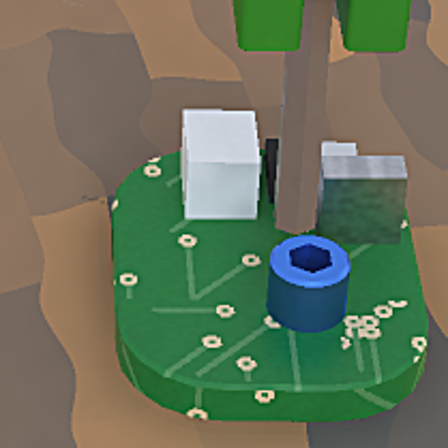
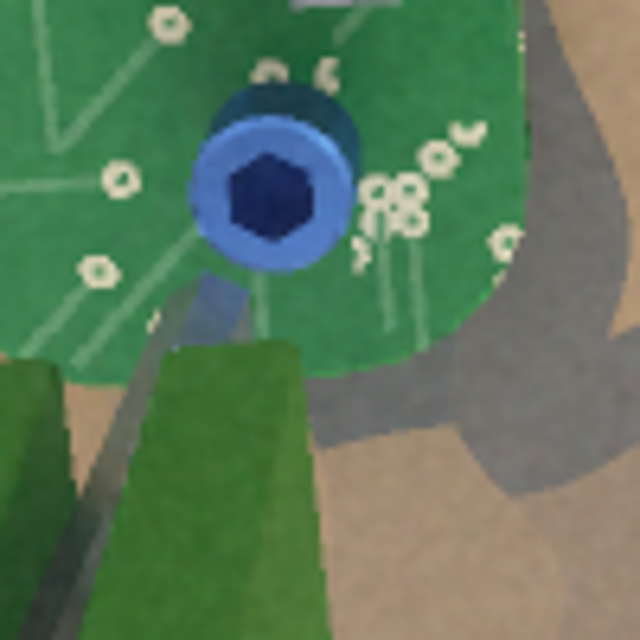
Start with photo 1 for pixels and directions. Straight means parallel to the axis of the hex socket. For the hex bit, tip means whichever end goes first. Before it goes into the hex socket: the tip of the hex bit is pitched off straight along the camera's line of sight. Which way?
Toward the lens

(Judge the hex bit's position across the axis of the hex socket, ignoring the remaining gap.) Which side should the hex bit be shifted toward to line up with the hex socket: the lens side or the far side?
the far side

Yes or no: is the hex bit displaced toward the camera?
Yes

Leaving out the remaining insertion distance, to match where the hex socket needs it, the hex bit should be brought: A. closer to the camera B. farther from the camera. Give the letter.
B

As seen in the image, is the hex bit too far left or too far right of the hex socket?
Too far left

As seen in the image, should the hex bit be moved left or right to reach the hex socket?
Right
